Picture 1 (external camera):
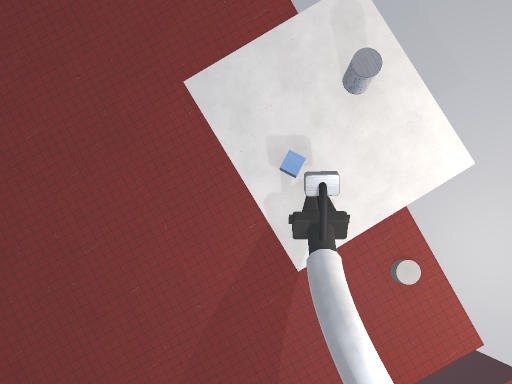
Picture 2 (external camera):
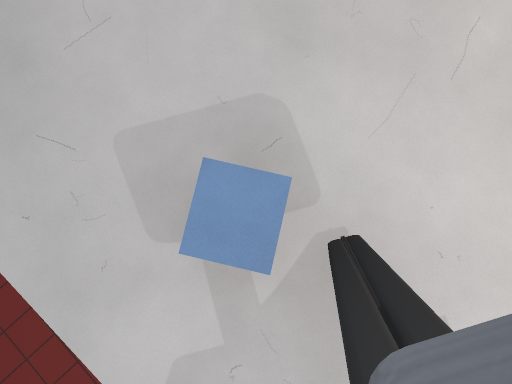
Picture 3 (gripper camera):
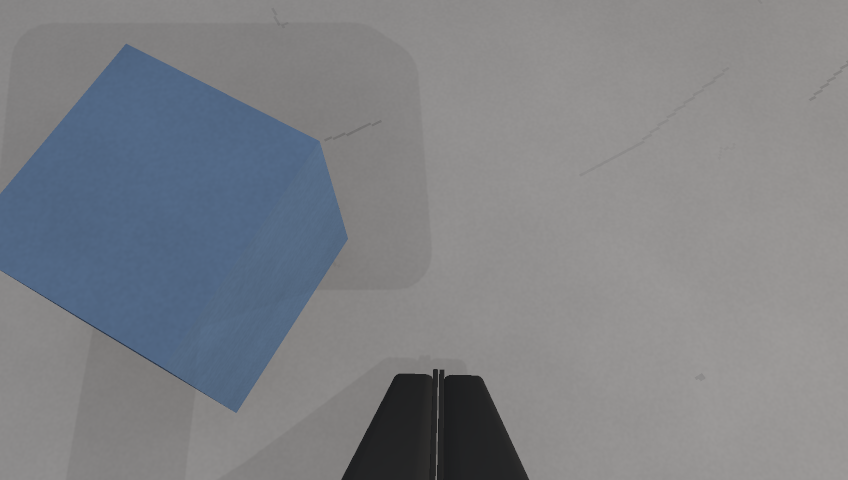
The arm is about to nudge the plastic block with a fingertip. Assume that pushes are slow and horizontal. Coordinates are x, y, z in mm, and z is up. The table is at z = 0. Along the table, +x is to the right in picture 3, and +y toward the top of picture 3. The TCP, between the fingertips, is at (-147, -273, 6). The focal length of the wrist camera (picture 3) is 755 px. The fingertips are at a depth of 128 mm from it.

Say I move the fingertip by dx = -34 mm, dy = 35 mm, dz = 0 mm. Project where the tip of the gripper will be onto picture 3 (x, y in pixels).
(254, 209)

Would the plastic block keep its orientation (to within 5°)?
No

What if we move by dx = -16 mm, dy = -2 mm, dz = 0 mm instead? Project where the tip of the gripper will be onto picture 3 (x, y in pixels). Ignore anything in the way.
(343, 414)

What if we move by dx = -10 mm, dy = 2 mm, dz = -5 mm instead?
(379, 394)

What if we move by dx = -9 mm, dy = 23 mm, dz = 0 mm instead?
(389, 268)
